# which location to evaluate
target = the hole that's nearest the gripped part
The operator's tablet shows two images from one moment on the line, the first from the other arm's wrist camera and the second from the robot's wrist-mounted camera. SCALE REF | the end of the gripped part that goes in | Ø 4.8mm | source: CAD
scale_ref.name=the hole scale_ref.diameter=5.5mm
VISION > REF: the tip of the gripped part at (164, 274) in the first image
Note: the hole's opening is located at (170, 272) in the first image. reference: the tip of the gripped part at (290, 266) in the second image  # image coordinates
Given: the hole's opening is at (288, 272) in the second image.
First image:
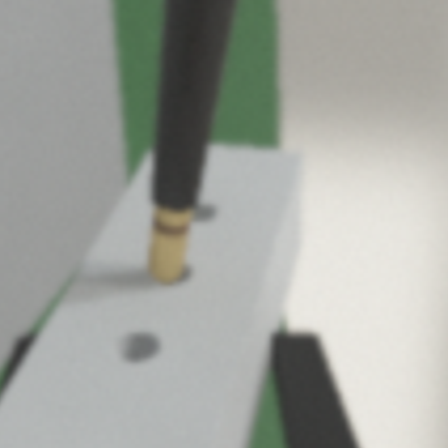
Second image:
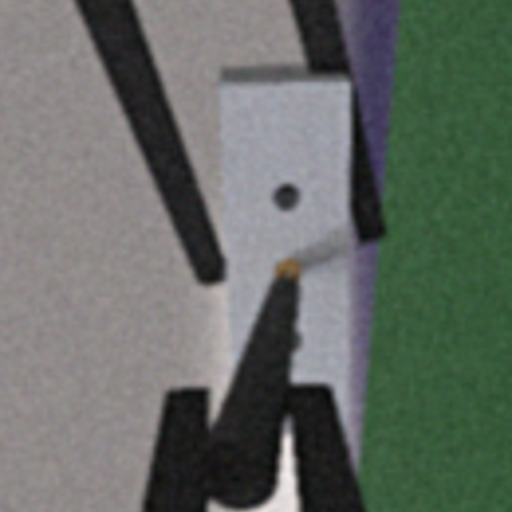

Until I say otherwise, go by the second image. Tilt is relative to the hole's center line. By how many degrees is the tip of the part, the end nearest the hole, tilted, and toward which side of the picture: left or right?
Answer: 9° to the right

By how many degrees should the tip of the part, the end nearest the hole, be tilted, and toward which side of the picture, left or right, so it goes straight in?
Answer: 9° to the left

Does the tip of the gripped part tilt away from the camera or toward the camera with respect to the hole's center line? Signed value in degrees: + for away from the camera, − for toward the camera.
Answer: +2

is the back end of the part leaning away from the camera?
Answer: no

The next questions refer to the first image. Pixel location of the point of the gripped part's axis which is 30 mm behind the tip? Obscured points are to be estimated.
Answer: (192, 61)

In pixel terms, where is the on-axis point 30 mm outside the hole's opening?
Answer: (160, 54)

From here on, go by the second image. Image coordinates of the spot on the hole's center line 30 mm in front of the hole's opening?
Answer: (298, 344)

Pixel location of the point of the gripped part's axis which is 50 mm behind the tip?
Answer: (257, 397)

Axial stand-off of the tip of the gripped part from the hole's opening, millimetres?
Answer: 0.4 mm

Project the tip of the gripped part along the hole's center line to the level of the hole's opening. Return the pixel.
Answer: (290, 266)

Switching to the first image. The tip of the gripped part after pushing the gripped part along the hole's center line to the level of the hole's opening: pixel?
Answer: (164, 277)

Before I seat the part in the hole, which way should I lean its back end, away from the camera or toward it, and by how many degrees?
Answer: Away from the camera, by 3 degrees.
